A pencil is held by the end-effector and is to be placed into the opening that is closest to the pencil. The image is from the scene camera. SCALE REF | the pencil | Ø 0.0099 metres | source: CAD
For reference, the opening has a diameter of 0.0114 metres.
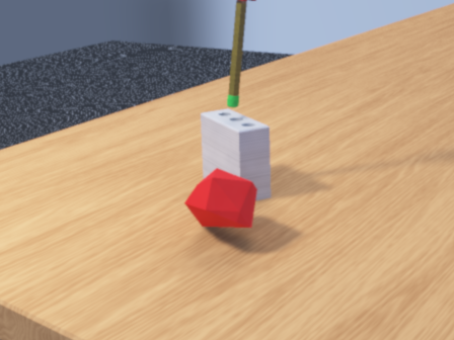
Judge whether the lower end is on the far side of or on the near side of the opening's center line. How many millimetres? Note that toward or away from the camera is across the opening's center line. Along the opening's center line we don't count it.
Can't tell exactly from this view: probably between 7.0 mm to the near side and 7.0 mm to the far side. I'd look again from closer, or from another side.

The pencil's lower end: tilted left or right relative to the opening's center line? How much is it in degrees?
left, 6°

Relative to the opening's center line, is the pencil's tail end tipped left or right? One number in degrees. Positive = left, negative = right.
-6
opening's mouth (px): (236,119)
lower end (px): (232,106)
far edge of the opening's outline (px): (236,117)
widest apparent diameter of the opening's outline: 14 px
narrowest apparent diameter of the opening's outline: 4 px
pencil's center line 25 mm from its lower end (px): (235,77)
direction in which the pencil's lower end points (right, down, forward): [-0.04, 0.97, 0.24]
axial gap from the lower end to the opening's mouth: 10.5 mm
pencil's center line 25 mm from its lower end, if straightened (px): (231,77)
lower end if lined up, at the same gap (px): (236,106)
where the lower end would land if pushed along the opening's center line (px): (232,118)
